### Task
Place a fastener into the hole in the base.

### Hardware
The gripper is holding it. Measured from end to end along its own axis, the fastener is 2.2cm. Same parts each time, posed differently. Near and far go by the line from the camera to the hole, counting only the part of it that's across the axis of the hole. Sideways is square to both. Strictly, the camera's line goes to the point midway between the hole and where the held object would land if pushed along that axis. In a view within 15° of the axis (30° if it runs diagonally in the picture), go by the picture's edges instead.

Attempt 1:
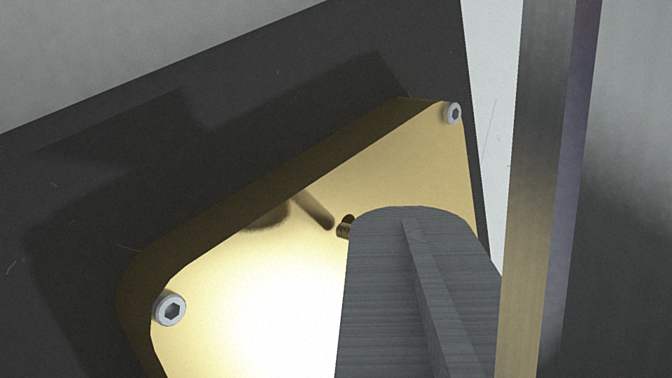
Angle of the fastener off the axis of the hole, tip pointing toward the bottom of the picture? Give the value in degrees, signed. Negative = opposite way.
2.8
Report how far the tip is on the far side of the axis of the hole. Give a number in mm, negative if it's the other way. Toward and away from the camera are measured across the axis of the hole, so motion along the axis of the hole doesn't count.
-4.0
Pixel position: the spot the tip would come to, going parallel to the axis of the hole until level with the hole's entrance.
[335, 228]

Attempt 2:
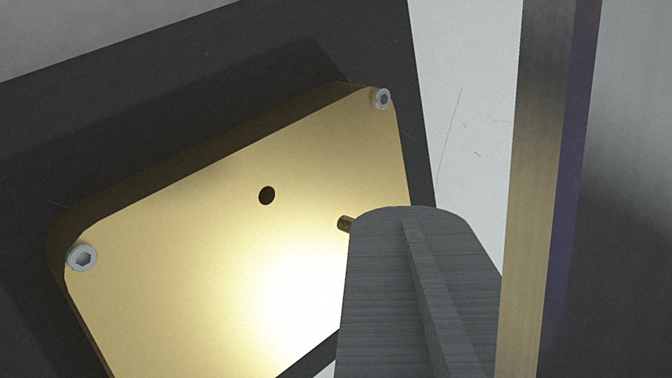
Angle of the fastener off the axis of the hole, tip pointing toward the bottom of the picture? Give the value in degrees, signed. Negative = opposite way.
1.8
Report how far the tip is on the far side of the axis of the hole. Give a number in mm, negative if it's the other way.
2.2
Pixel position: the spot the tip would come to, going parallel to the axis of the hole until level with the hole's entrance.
[275, 192]

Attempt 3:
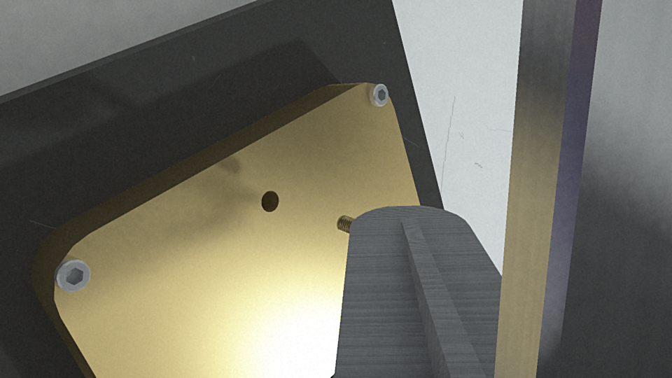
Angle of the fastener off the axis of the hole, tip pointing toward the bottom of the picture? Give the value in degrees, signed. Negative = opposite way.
-7.4
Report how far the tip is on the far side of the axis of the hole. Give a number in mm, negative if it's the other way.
8.6
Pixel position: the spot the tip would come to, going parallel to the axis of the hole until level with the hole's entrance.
[295, 212]

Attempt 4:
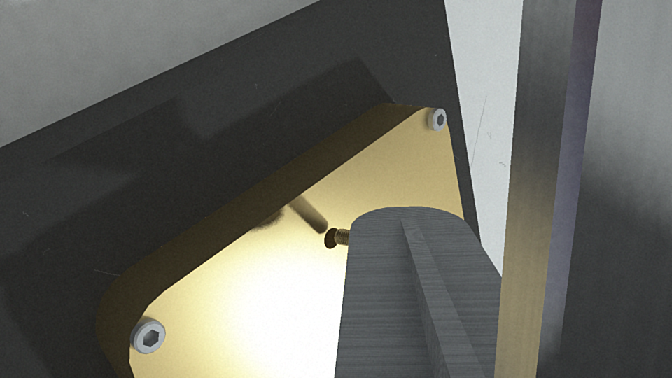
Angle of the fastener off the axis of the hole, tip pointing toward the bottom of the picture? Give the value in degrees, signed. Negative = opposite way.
6.7
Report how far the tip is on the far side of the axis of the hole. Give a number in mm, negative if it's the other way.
-0.9
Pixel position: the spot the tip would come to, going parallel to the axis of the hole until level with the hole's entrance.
[331, 233]
